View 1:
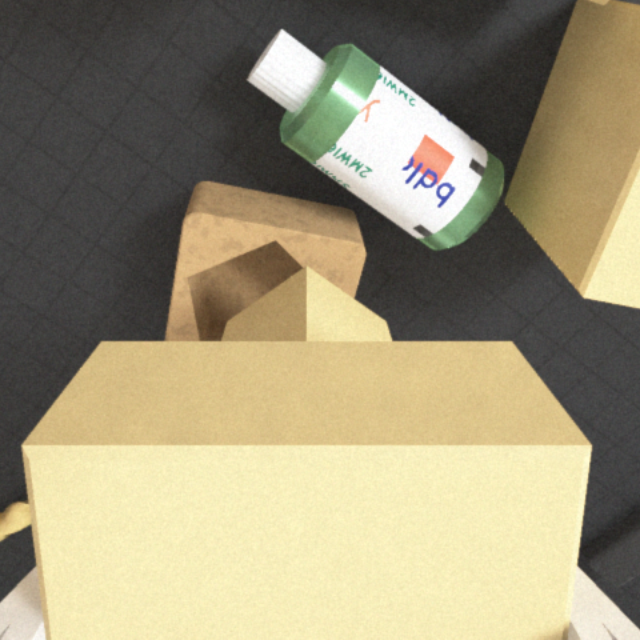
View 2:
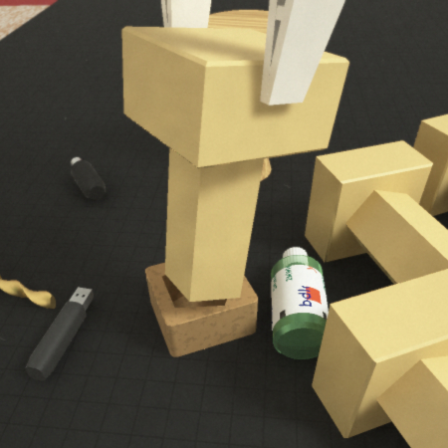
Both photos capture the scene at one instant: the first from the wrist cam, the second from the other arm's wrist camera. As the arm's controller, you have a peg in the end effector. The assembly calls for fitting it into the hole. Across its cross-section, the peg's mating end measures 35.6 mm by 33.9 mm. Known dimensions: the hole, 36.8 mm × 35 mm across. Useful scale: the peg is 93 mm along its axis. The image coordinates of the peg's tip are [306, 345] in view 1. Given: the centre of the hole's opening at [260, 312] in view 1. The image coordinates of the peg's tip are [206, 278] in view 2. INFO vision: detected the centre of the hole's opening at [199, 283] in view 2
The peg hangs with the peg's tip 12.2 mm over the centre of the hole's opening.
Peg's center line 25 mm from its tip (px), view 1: [306, 393]
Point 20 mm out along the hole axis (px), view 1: [258, 357]
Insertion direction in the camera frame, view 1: [-0.04, -0.44, 0.90]
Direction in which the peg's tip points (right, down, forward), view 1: [0.00, -0.28, 0.96]
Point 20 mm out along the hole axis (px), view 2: [197, 250]
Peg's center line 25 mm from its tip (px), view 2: [212, 229]
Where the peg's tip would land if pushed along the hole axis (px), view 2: [207, 297]
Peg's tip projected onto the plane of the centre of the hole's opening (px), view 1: [304, 319]

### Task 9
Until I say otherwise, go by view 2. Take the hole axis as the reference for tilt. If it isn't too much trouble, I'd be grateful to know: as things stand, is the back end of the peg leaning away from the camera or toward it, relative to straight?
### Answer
Away

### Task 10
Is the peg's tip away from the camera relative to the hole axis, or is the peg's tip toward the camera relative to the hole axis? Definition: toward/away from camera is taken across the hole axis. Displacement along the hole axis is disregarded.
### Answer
Toward

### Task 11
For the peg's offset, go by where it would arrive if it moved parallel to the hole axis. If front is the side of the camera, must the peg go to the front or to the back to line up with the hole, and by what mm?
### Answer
To the back, 10 mm.

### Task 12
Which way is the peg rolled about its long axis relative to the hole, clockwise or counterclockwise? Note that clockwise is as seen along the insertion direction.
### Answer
Counterclockwise

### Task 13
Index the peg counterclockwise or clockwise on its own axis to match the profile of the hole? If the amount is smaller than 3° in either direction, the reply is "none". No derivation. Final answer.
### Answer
Clockwise
